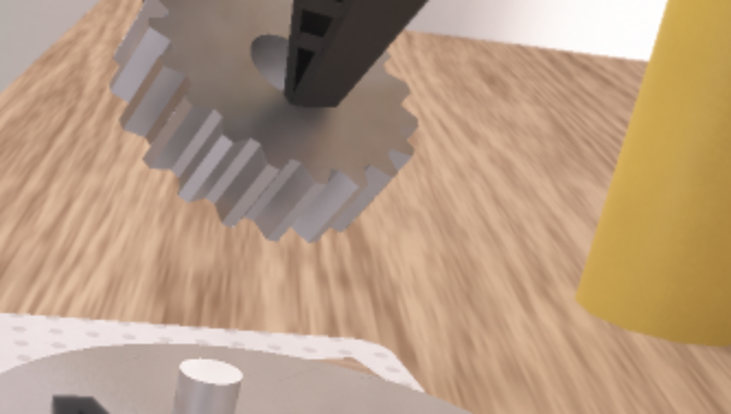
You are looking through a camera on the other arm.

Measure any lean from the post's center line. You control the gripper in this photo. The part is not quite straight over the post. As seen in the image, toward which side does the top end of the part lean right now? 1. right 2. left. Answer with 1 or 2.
1
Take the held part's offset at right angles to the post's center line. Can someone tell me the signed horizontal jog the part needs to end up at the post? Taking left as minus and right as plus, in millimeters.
+2.5 mm
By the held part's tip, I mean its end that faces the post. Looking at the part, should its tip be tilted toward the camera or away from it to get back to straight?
toward
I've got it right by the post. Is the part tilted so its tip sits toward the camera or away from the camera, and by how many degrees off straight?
Tip away from the camera, 27°
